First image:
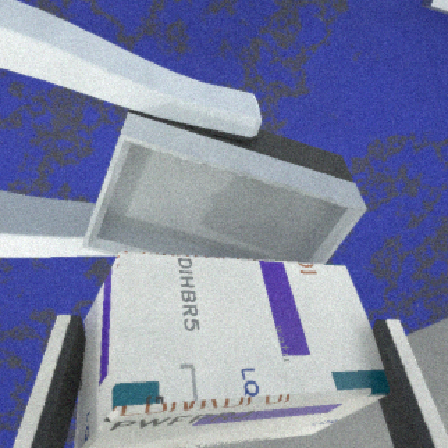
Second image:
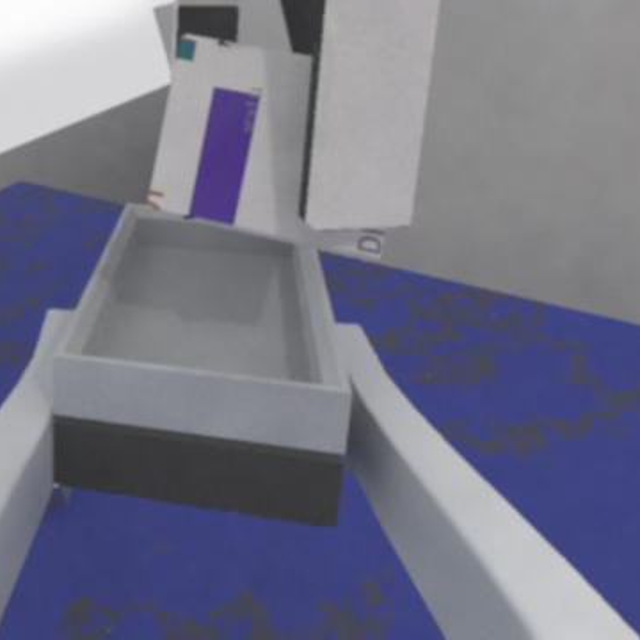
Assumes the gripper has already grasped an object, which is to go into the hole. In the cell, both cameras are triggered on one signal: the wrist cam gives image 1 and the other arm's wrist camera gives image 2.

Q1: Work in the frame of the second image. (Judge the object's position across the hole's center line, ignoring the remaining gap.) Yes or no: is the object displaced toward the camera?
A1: No
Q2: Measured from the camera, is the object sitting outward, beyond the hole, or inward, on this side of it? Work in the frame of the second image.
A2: Outward
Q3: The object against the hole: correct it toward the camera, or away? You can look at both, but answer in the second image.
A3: toward the camera
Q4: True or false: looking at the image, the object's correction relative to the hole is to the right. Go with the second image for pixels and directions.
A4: False
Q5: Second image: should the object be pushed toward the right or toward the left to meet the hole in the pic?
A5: toward the left
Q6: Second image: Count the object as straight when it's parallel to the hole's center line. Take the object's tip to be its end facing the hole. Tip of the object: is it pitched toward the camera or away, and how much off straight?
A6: Toward, 12°
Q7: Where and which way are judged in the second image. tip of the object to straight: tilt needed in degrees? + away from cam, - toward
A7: +12°
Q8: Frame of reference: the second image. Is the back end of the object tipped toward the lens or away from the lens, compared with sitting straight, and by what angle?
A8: Away from the lens, 12°
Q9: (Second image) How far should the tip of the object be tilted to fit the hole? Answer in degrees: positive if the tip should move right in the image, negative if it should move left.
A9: +8°
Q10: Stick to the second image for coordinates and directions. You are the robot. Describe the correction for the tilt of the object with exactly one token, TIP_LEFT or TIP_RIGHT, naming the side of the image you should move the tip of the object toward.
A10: TIP_RIGHT
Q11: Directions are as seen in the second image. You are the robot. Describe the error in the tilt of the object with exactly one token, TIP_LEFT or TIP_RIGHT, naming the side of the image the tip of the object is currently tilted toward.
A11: TIP_LEFT
